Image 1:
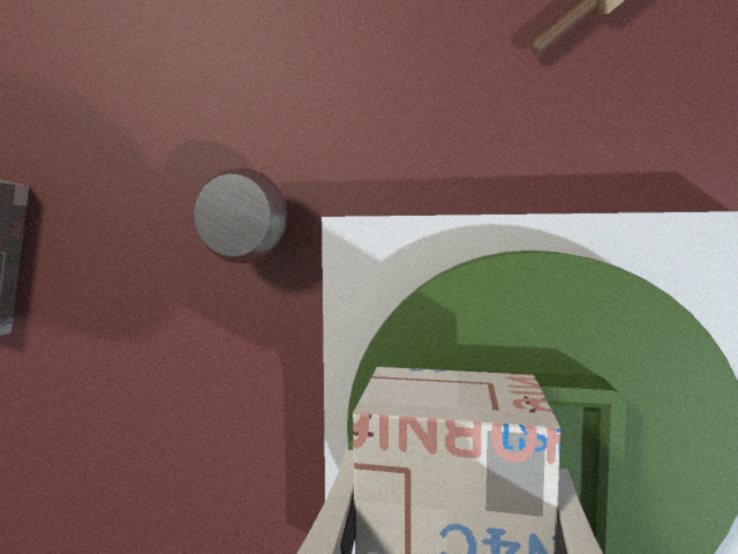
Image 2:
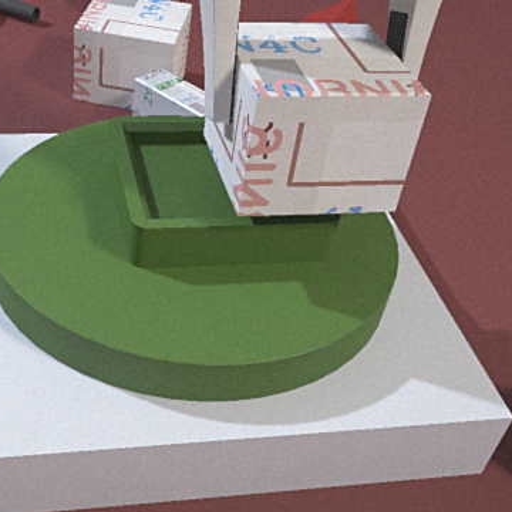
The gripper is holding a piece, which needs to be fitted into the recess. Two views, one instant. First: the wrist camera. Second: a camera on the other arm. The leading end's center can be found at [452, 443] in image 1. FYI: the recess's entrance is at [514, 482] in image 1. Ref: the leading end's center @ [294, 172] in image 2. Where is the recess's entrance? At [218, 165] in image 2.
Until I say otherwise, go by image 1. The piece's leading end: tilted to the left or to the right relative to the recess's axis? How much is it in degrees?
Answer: 0°

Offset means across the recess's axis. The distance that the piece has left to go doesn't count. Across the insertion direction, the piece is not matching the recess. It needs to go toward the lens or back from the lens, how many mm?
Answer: Back from the lens, 15.4 mm.

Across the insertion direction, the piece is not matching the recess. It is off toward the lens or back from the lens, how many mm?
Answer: Toward the lens, 15.4 mm.

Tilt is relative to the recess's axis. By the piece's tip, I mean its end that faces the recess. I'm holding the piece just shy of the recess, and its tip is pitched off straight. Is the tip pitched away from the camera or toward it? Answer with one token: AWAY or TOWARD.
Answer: TOWARD
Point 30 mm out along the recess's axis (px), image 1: [531, 551]
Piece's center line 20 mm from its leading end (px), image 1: [451, 481]
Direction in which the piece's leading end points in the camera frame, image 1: [0.19, -0.11, 0.98]
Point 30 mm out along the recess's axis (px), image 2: [233, 67]
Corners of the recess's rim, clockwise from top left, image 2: [128, 125], [274, 124], [317, 210], [152, 214]
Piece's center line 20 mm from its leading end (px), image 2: [308, 105]
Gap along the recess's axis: 0.0058 m
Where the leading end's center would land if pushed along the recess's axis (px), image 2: [290, 189]
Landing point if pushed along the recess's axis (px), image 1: [452, 434]

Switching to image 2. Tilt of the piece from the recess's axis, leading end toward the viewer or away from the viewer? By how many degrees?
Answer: 2° toward
